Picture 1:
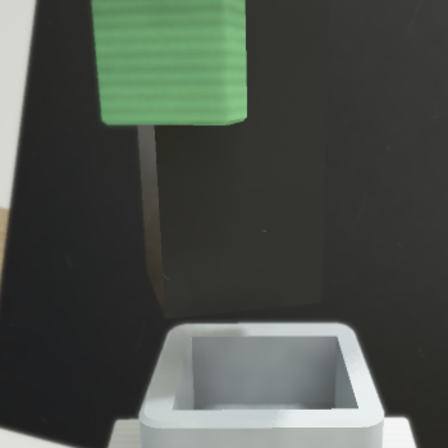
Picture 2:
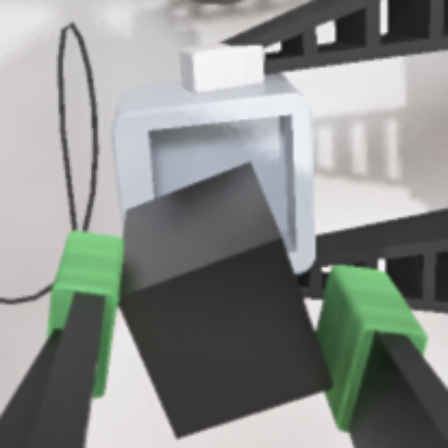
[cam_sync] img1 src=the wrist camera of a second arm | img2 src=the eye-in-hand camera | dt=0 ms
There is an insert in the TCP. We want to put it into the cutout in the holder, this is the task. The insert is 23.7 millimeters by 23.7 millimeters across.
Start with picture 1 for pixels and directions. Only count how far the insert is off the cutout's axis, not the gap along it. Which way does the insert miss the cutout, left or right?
left
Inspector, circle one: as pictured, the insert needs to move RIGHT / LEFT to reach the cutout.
Right
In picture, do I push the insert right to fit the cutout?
Yes
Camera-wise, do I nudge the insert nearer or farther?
nearer
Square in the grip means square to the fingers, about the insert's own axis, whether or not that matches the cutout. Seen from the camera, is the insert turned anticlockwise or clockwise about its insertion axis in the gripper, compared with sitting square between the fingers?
Anticlockwise
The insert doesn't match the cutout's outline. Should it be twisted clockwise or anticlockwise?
clockwise
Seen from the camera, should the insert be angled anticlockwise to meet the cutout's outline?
No
